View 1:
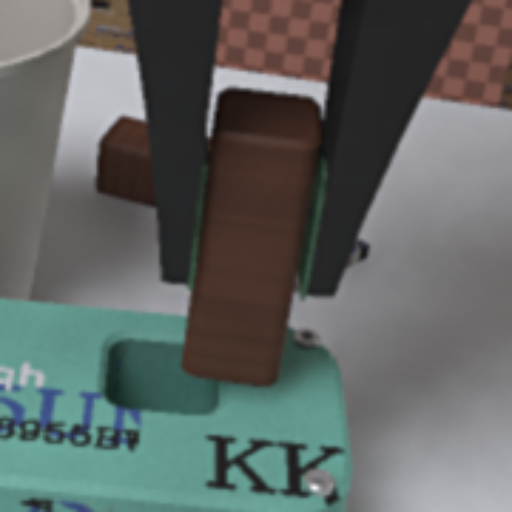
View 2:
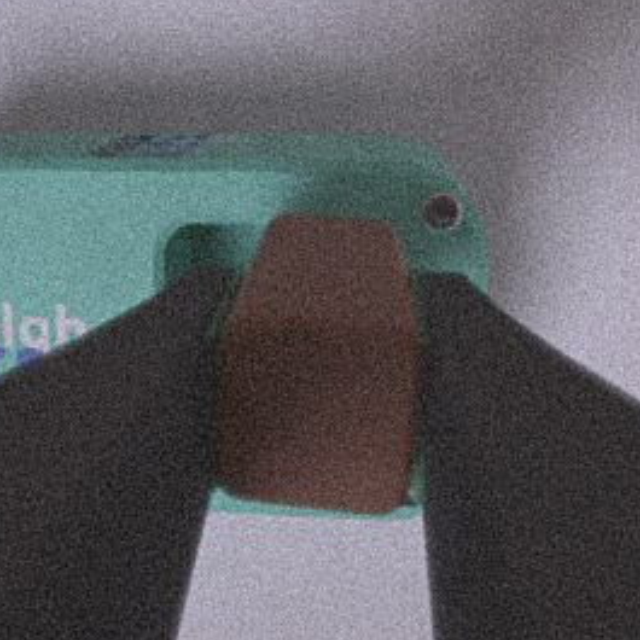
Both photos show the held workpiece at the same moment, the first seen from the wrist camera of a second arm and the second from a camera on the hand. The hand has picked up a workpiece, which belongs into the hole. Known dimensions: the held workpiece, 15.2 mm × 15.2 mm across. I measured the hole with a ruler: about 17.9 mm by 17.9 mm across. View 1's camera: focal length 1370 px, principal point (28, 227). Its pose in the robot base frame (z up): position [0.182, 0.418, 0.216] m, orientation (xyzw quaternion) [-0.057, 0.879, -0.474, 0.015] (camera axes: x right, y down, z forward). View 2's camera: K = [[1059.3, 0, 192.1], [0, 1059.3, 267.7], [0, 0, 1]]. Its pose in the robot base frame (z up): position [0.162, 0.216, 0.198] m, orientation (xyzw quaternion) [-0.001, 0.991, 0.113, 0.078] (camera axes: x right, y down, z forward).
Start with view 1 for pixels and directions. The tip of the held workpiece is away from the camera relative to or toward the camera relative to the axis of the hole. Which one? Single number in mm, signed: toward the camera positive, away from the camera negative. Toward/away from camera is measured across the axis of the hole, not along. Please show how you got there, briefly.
View 1: leading end at (231, 355), hole at (162, 370)
View 2: leading end at (327, 280), hole at (237, 299)
Let g be the gap along the axis, d the offset away from view 1's camera, and s the offset to the right in view 1
s ≈ 10.3 mm
In view 1 it looks 3.7 mm out along the axis: 0.78 g + 0.63 d - 0.02 s = 3.7
In view 2 it looks -6.2 mm out along the axis: 0.28 g - 0.9 d - 0.33 s = -6.2
Solving: g = 2.0 mm, d = 3.7 mm
Answer: -3.7
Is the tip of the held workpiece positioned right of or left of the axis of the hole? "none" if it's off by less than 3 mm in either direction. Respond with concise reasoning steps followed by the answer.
Leading end at (231, 355), hole at (162, 370)
Gap along the axis ≈ 2.0 mm
Pushed straight in, it lands at (229, 365)
Its miss has a component of 65.6 px right
Scale that way ≈ 6.34 px/mm
Offset = 65.6 / 6.34 = 10.3 mm
Answer: right
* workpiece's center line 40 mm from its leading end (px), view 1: (264, 136)
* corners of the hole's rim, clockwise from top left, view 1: (110, 331), (219, 341), (219, 413), (102, 402)
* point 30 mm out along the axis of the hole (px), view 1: (179, 211)
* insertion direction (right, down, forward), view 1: [-0.03, 0.83, 0.55]
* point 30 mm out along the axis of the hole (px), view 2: (200, 382)
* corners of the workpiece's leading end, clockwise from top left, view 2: (272, 217), (394, 227), (382, 343), (263, 332)
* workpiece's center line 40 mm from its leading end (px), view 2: (316, 401)
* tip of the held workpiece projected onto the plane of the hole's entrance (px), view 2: (328, 276)
